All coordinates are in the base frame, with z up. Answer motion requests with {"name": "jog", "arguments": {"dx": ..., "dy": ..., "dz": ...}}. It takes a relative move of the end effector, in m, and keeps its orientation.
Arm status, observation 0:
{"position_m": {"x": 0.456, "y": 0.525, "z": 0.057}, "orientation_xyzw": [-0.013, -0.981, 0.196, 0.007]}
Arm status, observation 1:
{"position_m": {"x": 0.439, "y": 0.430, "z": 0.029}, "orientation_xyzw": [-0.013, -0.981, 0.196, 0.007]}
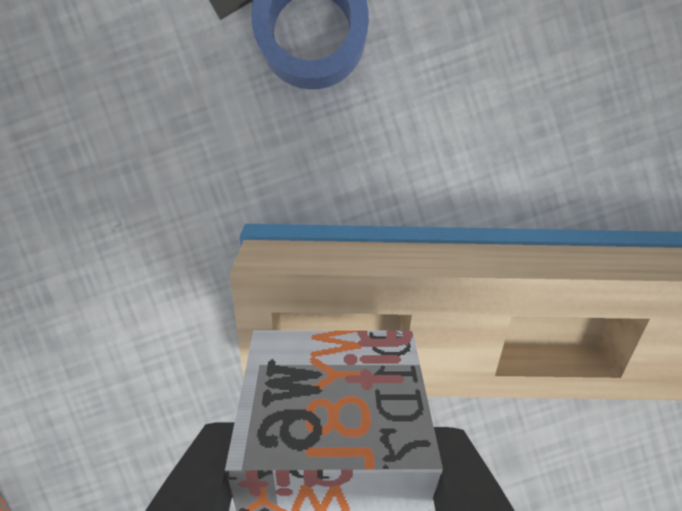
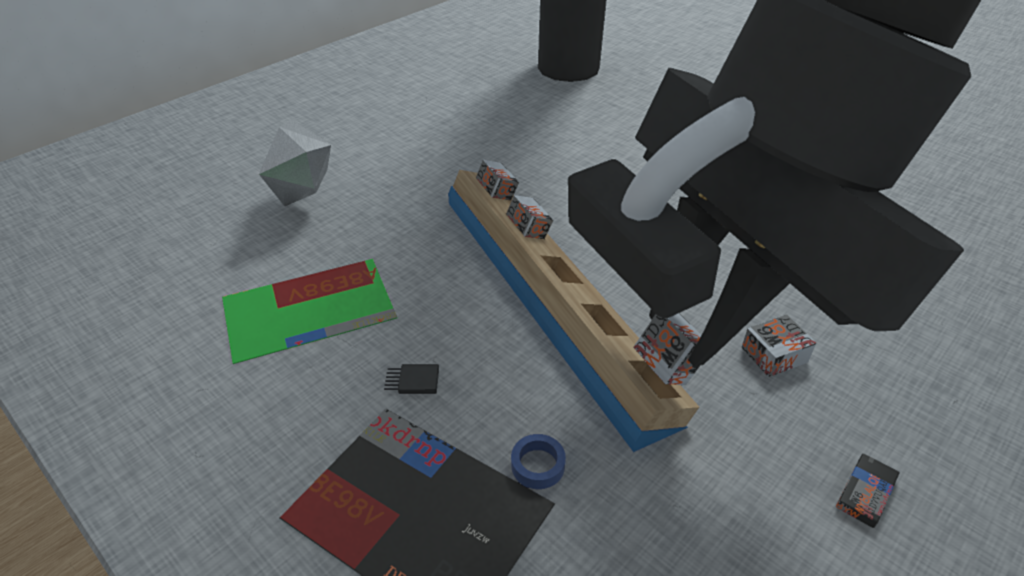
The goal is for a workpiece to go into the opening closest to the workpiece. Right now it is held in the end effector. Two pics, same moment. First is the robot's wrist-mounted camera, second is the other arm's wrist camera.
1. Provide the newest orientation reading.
[-0.013, -0.981, 0.196, 0.007]

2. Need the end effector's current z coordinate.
0.029 m

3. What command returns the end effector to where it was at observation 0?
{"name": "jog", "arguments": {"dx": 0.017, "dy": 0.095, "dz": 0.028}}
